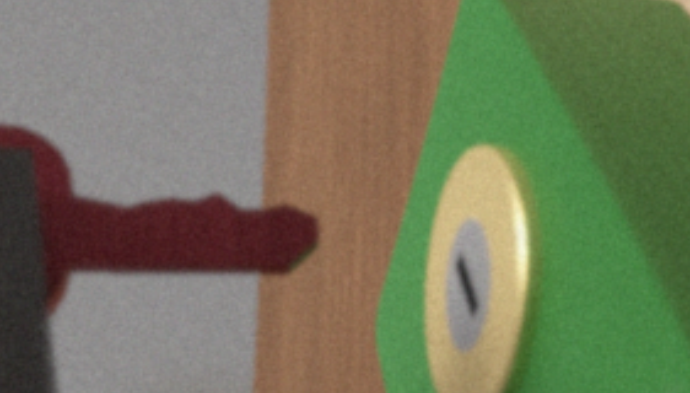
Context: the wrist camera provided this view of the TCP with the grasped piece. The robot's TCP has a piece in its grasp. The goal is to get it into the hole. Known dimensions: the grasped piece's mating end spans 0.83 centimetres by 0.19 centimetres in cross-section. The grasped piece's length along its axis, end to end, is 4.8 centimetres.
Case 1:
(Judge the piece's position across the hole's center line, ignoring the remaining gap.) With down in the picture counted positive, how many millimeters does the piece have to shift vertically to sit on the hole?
4 mm
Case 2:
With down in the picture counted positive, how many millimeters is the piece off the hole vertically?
-4 mm
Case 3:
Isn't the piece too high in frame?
Yes
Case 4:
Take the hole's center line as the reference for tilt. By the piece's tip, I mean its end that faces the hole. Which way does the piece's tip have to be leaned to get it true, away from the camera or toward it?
Away
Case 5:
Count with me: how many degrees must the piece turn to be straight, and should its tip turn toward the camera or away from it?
3 degrees, away from the camera.
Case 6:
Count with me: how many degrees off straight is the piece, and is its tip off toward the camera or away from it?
3 degrees, toward the camera.
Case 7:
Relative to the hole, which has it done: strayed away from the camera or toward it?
toward
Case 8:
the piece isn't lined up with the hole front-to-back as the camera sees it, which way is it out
forward, toward the camera
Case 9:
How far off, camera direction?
5 mm too close to the camera.
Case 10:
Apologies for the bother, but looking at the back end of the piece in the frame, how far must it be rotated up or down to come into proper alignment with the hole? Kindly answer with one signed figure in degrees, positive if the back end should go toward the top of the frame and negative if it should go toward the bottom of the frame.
+3°
